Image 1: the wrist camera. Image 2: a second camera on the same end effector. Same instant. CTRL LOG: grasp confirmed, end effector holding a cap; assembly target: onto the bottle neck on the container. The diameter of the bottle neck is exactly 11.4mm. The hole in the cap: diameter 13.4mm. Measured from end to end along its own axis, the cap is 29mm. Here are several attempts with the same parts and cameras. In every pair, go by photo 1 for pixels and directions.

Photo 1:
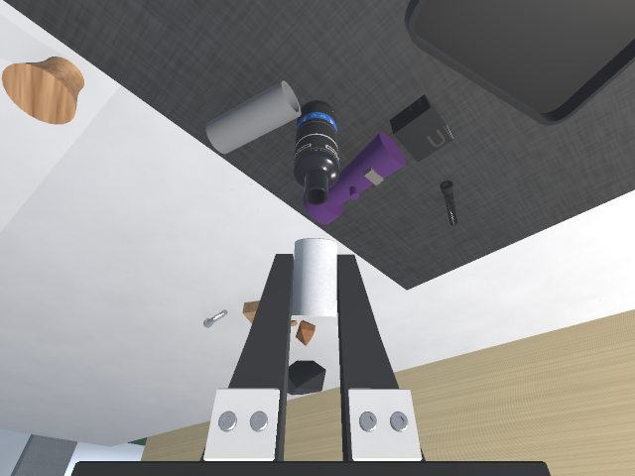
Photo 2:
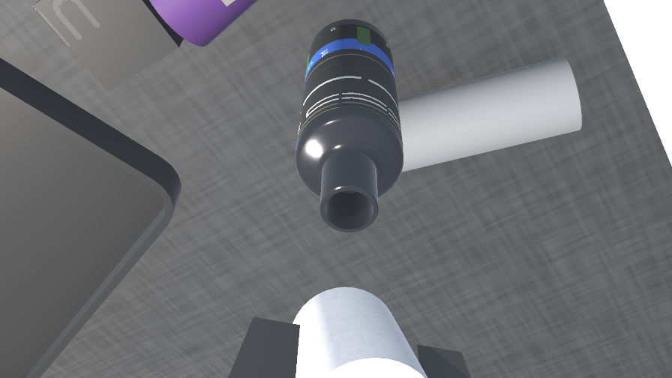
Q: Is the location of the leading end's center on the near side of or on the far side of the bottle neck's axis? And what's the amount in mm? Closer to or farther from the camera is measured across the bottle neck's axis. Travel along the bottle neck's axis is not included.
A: near side, 2.6 mm

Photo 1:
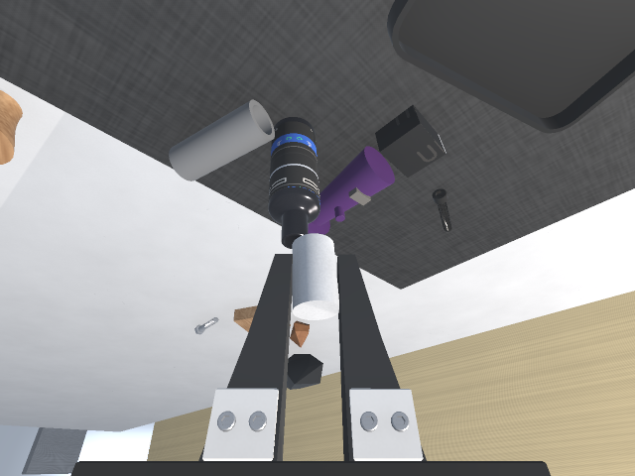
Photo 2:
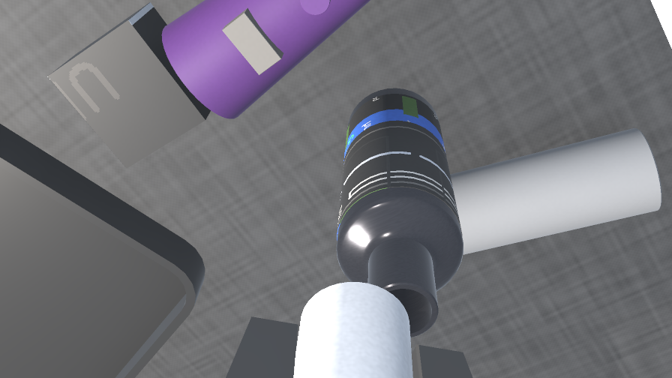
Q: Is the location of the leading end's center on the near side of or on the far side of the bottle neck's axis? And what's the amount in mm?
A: near side, 1.8 mm

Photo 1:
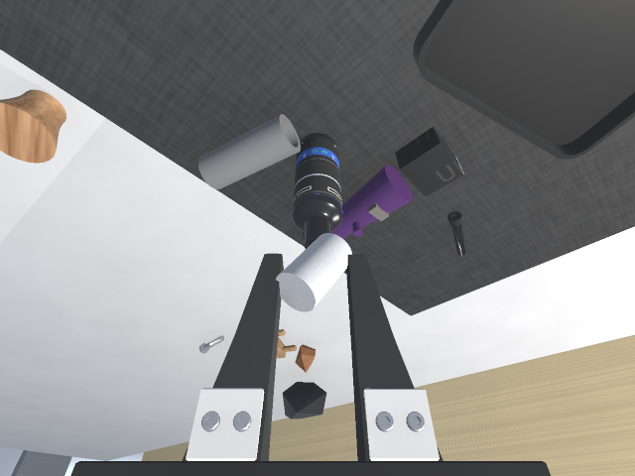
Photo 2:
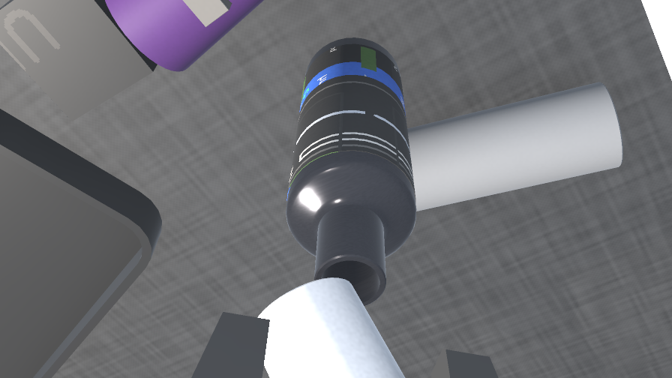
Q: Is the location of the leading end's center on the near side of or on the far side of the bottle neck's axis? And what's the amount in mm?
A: near side, 2.7 mm
